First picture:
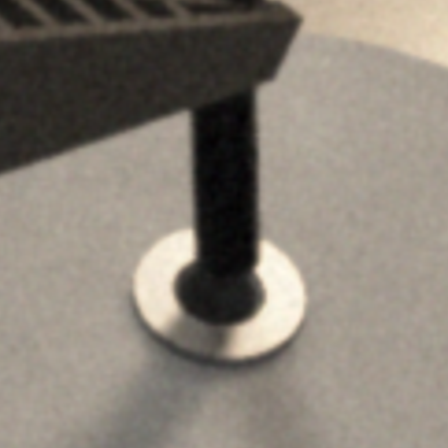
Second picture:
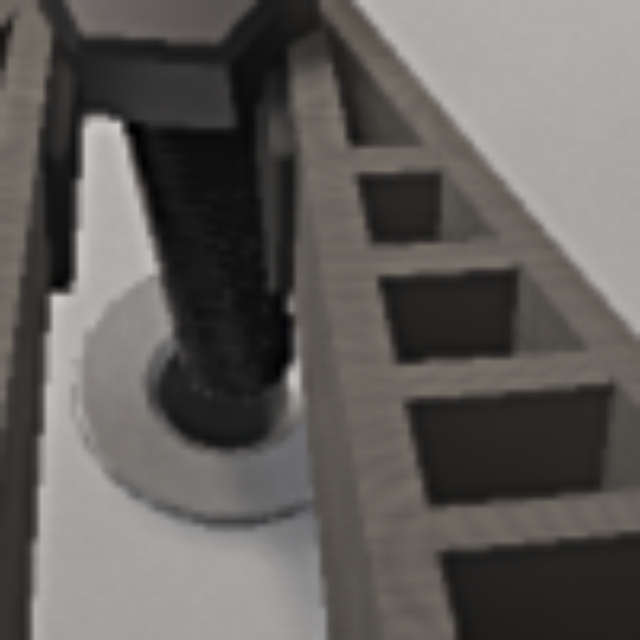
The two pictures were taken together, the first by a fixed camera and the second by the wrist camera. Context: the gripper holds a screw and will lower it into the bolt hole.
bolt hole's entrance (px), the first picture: [219, 291]
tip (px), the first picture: [227, 260]
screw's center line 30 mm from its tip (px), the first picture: [223, 103]
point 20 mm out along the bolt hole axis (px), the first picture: [235, 206]
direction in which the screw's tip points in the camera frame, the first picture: [0.16, 0.79, 0.59]
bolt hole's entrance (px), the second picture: [226, 387]
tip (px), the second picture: [238, 351]
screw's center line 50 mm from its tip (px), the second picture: [182, 43]
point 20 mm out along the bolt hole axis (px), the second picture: [263, 293]
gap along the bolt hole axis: 7.0 mm
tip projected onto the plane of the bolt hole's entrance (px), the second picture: [225, 382]
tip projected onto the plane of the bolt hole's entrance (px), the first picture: [221, 290]
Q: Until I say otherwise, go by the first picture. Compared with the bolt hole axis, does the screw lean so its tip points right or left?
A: right
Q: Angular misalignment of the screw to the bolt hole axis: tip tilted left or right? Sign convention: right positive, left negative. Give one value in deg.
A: 9
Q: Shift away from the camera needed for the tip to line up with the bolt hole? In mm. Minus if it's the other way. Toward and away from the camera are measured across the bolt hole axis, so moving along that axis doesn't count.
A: -0.4
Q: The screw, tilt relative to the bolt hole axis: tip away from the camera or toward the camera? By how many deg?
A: toward, 9 degrees
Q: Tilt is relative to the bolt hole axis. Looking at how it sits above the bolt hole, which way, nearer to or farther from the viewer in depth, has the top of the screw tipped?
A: Away from the viewer
